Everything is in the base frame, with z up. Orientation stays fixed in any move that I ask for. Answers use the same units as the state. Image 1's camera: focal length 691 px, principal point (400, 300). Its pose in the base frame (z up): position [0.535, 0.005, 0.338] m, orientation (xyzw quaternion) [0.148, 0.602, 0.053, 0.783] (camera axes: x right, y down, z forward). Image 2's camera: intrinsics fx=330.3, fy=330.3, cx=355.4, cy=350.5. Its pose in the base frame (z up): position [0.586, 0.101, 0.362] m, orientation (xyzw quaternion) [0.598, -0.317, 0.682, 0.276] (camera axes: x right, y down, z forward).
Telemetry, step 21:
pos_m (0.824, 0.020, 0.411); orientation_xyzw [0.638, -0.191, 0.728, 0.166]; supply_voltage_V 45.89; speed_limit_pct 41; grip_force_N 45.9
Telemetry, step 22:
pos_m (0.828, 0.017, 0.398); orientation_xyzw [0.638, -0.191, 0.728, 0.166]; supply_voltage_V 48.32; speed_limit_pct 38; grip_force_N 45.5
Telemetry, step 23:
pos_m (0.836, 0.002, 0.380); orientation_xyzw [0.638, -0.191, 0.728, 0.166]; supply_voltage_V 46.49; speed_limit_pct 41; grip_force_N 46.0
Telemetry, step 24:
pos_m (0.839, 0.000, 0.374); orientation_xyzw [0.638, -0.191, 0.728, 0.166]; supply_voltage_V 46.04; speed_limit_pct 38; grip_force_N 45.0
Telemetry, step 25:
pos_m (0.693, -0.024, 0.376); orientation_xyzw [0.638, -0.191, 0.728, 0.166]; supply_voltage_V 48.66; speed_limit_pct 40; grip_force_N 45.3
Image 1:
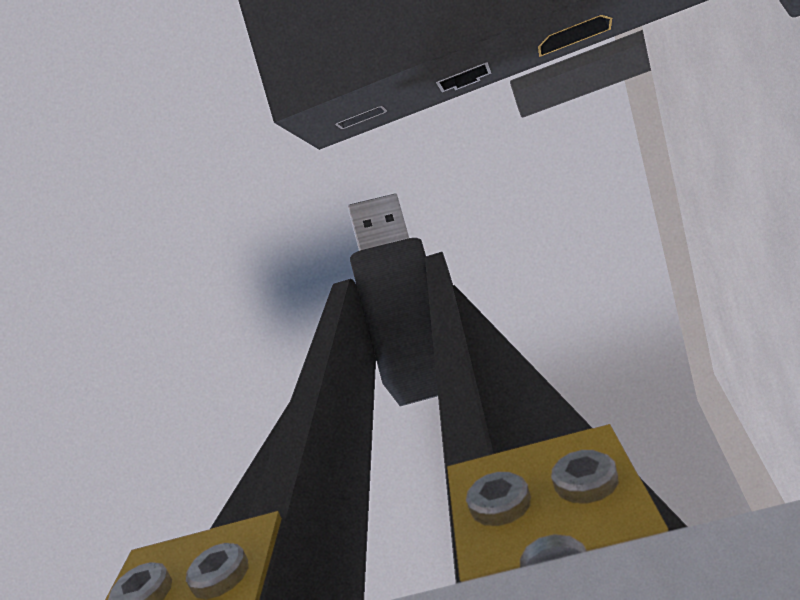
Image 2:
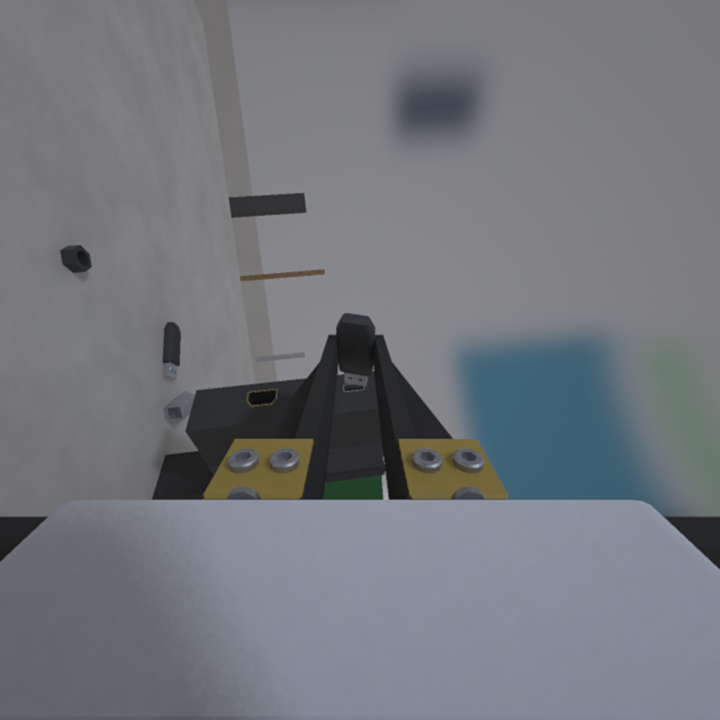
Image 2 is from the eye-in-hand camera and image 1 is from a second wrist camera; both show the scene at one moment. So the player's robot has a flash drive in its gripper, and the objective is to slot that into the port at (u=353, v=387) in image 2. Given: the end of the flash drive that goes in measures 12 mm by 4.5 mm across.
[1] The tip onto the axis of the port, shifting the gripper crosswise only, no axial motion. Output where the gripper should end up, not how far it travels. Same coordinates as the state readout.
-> (0.711, -0.026, 0.377)

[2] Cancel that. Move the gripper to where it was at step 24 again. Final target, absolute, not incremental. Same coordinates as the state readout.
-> (0.839, 0.000, 0.374)
